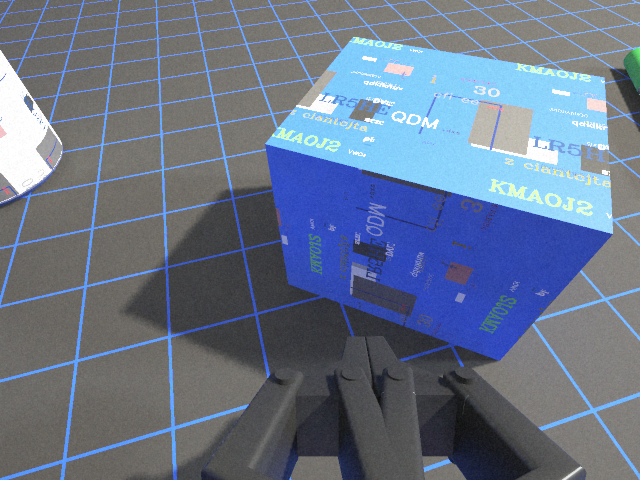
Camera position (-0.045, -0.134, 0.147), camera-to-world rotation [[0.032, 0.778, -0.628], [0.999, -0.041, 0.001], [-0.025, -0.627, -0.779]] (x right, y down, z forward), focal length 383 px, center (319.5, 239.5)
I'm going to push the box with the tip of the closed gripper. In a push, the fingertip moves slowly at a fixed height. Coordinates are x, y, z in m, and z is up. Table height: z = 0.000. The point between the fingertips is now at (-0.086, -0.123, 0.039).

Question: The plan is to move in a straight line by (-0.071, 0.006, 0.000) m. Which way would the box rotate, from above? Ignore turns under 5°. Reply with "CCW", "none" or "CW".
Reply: CW
